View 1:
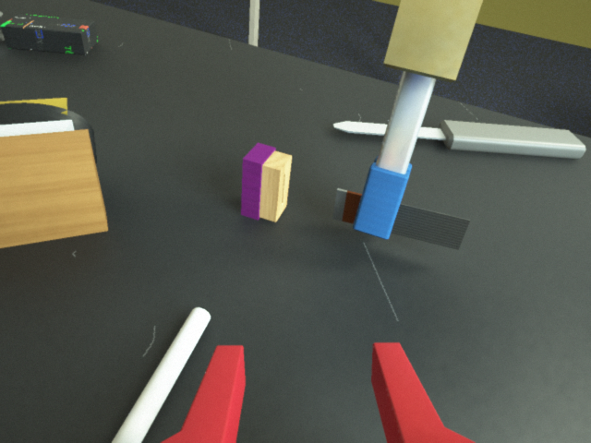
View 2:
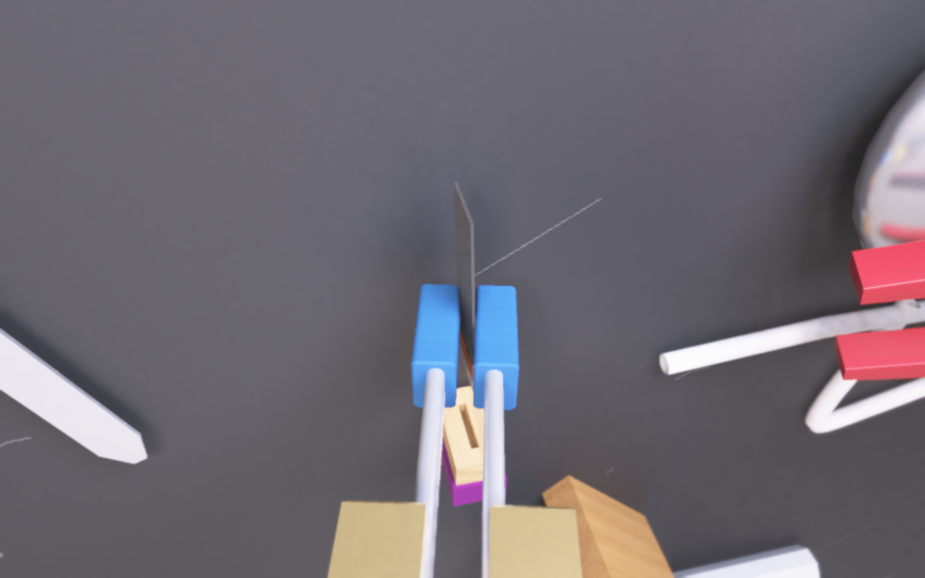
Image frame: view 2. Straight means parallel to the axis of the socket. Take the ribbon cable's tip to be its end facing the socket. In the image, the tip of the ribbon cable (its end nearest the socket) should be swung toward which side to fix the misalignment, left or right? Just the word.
left
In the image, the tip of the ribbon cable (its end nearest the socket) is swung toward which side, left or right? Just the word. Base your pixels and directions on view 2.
right
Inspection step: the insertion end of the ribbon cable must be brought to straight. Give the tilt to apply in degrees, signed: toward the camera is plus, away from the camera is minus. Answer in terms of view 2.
3°
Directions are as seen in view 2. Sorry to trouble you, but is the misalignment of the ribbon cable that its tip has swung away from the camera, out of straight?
Yes
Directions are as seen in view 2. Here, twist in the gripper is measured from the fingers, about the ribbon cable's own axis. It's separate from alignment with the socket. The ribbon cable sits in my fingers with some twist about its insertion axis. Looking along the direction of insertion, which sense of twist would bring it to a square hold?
Clockwise
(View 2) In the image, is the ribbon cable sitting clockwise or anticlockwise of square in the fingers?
anticlockwise
